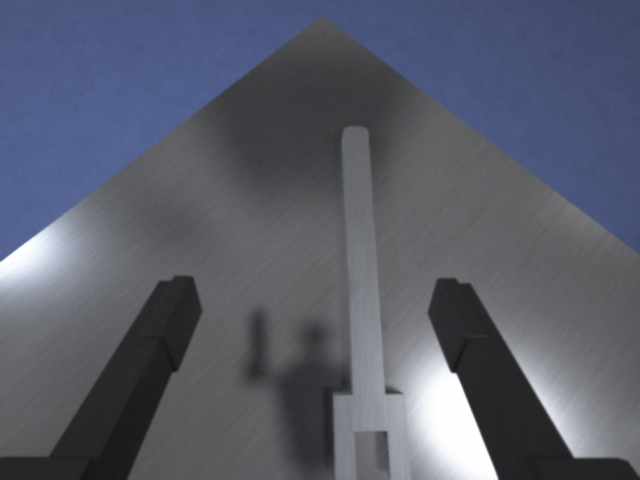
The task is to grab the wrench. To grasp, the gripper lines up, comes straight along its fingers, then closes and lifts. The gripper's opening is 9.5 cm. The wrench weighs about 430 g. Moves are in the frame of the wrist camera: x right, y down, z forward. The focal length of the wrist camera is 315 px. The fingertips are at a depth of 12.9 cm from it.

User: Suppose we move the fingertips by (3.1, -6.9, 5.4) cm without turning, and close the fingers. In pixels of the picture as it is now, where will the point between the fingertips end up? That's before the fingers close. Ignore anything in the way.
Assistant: (370, 160)

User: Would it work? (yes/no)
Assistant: no
